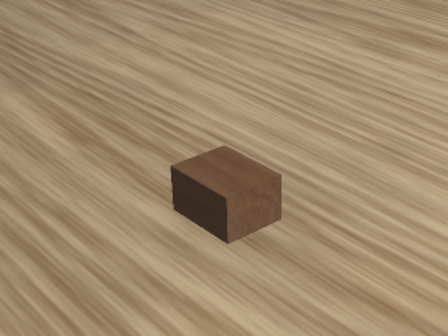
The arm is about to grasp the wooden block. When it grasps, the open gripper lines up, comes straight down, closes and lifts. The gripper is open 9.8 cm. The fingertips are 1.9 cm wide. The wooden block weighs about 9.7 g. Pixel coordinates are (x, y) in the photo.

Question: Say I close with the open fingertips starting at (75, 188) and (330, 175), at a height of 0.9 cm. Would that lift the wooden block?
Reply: Yes
